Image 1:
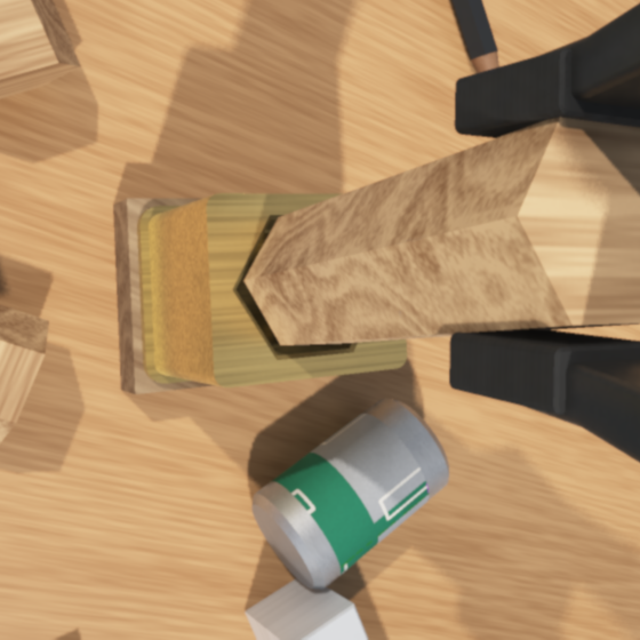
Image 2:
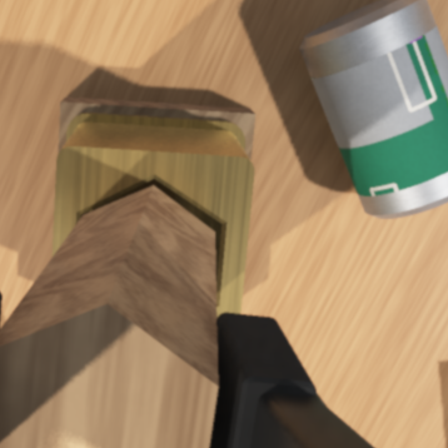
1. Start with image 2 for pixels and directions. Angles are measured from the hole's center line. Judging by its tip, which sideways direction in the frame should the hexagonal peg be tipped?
Left
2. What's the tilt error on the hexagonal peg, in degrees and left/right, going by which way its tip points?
3° right
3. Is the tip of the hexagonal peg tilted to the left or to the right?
The tip is tilted to the right.
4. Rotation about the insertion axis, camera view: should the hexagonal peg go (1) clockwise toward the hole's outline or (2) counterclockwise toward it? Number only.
2
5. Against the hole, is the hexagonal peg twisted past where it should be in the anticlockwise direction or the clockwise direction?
clockwise
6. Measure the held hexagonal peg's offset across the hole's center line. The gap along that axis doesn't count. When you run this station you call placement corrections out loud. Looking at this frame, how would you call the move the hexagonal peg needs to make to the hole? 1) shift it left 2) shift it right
2
